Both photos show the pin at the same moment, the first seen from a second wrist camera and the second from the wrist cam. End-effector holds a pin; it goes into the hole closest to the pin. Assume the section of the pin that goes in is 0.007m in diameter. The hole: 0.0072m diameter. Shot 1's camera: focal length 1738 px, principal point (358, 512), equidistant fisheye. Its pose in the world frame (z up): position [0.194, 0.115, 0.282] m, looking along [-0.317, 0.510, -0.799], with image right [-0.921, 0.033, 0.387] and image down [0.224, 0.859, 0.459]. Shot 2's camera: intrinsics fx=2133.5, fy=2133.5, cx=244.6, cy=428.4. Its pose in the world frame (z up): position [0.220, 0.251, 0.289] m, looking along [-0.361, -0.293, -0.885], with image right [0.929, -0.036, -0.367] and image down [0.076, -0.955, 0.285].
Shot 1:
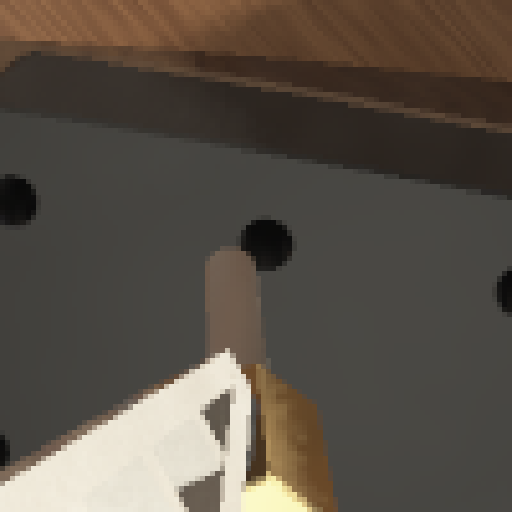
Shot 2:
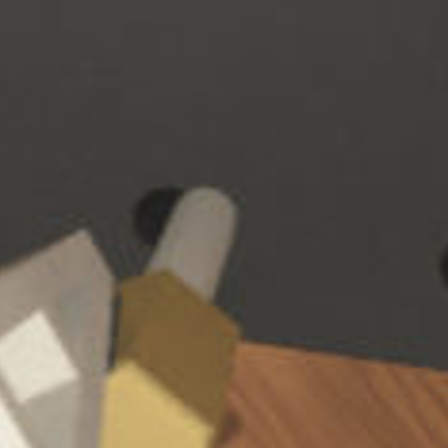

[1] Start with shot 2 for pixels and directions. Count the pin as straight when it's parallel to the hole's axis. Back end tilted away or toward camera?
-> toward
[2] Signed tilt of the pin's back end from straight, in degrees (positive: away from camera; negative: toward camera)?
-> -4°
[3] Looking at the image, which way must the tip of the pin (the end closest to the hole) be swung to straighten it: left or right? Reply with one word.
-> left
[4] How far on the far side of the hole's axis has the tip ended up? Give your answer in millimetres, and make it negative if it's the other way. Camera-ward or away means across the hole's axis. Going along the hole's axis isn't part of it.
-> -1.5
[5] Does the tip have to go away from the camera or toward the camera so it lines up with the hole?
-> Away
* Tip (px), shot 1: (230, 272)
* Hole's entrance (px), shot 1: (265, 245)
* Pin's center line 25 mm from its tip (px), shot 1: (236, 343)
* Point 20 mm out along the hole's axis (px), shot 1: (251, 289)
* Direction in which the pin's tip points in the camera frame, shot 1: [-0.10, -0.47, 0.88]
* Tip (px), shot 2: (204, 219)
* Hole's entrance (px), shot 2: (165, 219)
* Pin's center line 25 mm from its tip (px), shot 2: (181, 280)
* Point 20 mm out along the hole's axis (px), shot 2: (170, 275)
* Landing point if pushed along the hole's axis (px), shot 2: (202, 202)
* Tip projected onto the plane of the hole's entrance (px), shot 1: (235, 258)
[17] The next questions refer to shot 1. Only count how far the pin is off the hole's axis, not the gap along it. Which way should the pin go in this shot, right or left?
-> It should go right.
